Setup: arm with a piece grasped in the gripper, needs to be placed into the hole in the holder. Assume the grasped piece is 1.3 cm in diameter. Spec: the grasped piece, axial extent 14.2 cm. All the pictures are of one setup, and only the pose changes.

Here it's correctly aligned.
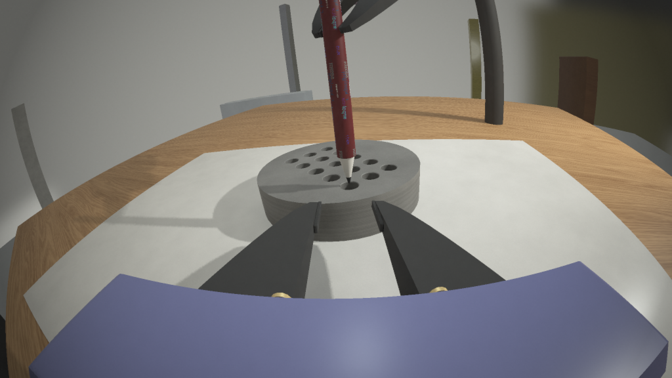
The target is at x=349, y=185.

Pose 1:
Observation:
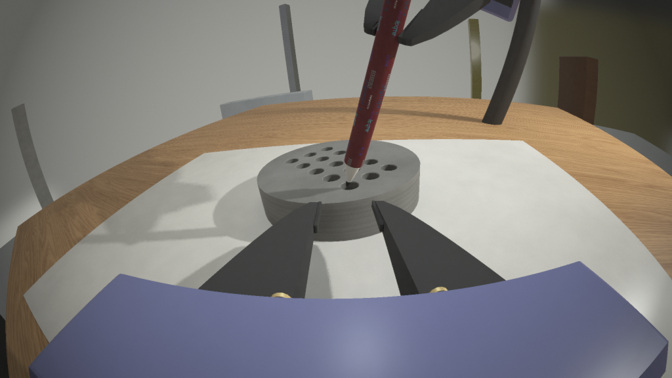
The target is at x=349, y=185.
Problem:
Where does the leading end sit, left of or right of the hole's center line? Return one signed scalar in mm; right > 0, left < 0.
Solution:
-1.8
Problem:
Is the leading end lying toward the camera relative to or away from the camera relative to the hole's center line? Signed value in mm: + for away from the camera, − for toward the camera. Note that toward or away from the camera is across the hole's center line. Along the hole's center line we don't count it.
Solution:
-3.3
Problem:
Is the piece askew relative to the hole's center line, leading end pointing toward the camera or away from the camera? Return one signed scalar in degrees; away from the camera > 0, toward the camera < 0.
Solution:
+14

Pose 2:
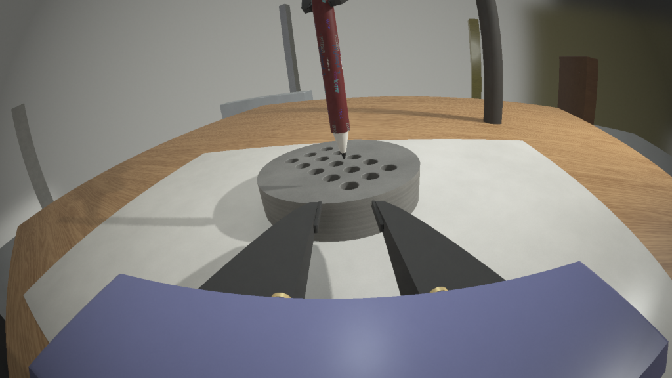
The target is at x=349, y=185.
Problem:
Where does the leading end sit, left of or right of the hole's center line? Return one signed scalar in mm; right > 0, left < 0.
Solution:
-1.8
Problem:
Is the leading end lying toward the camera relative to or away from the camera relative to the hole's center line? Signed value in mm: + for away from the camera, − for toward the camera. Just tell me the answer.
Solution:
+2.9
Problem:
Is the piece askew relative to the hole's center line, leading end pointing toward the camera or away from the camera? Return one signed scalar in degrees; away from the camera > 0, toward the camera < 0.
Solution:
+3

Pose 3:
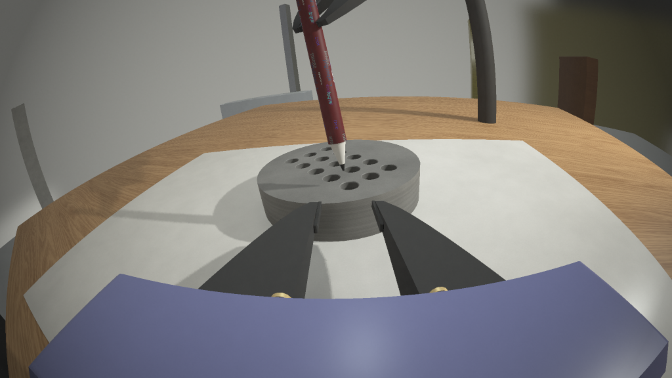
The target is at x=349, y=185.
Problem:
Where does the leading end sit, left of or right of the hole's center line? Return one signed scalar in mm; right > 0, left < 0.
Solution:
-3.1
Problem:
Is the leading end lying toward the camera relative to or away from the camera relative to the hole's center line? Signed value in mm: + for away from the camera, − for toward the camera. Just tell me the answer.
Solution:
+2.3
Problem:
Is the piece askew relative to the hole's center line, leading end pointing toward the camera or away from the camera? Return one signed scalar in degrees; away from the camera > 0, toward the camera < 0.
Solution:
-6

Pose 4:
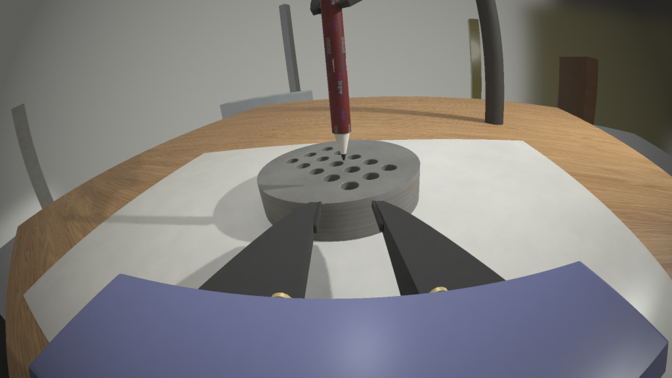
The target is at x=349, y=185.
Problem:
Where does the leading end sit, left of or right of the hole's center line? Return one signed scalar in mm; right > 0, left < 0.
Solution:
-2.2
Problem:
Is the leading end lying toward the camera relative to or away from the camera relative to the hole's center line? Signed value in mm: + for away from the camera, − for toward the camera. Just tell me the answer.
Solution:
+4.0
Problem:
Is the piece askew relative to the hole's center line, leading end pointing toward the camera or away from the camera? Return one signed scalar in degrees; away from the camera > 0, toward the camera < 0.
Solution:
+2

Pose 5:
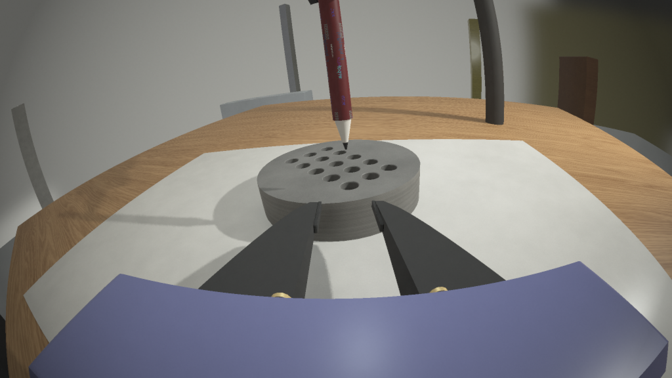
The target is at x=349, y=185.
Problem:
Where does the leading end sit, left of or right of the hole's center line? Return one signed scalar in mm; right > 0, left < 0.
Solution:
+0.1
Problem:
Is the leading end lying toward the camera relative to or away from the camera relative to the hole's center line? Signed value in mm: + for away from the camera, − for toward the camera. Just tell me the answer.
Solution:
-0.2
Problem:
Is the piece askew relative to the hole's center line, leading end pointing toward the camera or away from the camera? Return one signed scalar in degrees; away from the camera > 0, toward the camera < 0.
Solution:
-2

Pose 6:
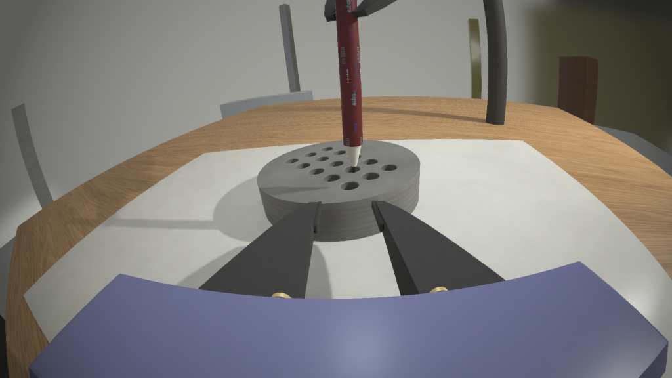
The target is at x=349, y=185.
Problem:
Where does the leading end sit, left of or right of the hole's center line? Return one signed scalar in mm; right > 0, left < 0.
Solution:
+4.1
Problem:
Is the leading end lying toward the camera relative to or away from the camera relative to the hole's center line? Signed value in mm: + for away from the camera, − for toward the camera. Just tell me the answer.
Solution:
-2.4
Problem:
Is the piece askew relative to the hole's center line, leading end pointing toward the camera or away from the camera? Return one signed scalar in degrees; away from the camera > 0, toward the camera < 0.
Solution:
+1

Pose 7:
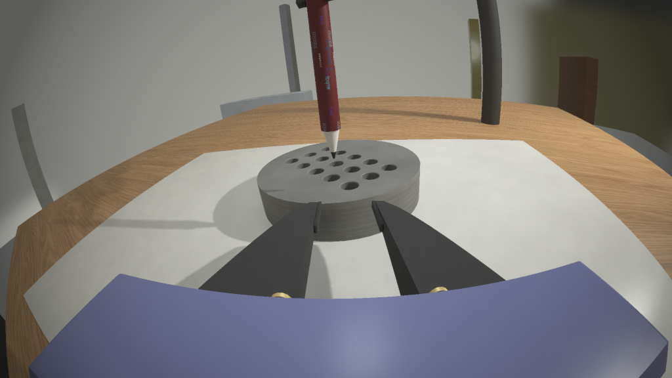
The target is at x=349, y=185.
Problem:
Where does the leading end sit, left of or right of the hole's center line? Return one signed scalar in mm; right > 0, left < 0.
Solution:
-8.6
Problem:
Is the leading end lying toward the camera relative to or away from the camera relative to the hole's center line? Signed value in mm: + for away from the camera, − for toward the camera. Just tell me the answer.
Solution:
-1.2
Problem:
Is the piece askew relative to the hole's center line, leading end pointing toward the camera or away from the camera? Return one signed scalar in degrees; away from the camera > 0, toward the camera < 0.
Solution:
+3
